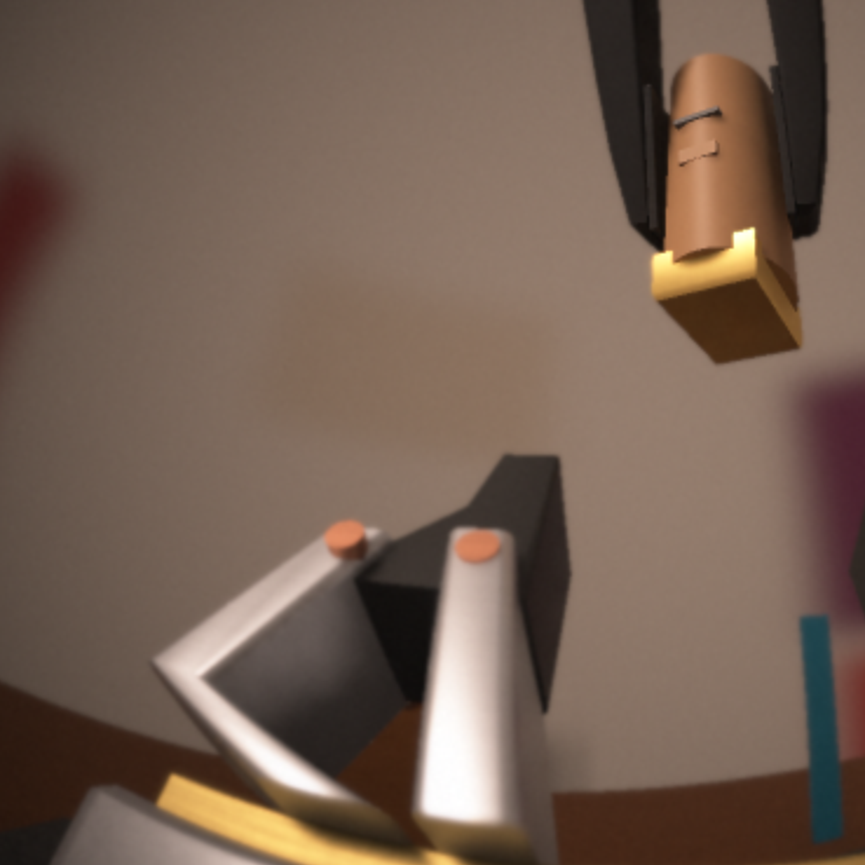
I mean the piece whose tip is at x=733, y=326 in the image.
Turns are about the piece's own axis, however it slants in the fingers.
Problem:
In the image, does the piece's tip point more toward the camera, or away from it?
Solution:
toward

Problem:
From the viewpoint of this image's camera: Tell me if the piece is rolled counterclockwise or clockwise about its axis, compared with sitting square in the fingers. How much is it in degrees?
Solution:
counterclockwise, 12 deg

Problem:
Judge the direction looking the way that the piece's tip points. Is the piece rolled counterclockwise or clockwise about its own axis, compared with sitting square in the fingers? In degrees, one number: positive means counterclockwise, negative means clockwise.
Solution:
-12
